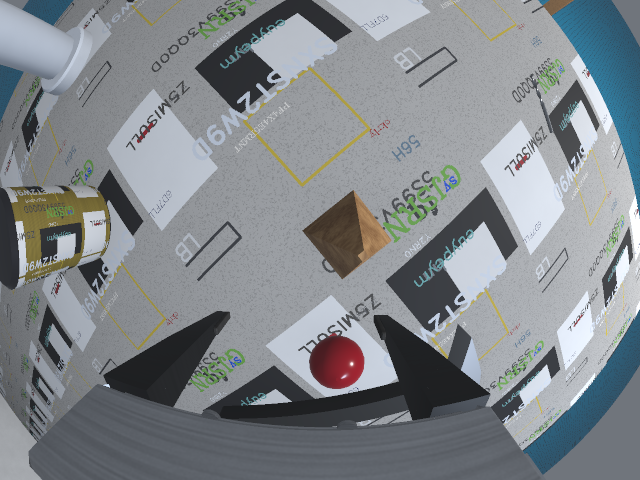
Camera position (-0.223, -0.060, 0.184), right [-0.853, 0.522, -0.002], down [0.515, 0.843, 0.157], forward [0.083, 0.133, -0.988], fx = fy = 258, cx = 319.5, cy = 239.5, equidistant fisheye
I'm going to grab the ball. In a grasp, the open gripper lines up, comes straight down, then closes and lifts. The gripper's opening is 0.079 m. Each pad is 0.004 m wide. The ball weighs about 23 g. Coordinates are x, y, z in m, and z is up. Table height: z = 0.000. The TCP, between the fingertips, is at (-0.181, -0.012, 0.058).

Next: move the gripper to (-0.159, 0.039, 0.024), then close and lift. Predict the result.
It's held firmly, and lifts cleanly.
